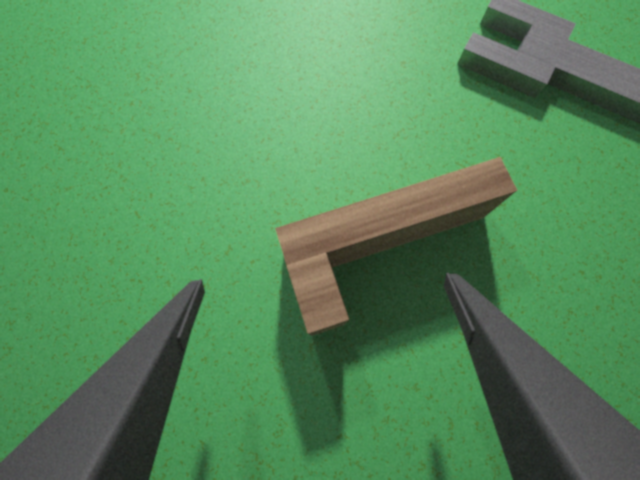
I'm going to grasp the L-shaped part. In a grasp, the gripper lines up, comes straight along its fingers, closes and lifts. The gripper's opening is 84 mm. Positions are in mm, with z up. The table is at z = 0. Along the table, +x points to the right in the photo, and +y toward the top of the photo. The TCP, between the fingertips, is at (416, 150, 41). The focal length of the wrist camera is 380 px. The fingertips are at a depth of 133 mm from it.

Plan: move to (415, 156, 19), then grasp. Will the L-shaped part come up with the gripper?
Yes

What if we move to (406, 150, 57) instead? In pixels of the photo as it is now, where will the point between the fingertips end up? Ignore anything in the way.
(291, 274)

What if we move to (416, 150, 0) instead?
(324, 297)

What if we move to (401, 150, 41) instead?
(282, 282)

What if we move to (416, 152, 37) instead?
(324, 277)

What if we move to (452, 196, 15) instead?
(405, 189)

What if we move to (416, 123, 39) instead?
(324, 362)

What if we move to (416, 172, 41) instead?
(323, 221)

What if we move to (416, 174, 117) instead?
(321, 71)
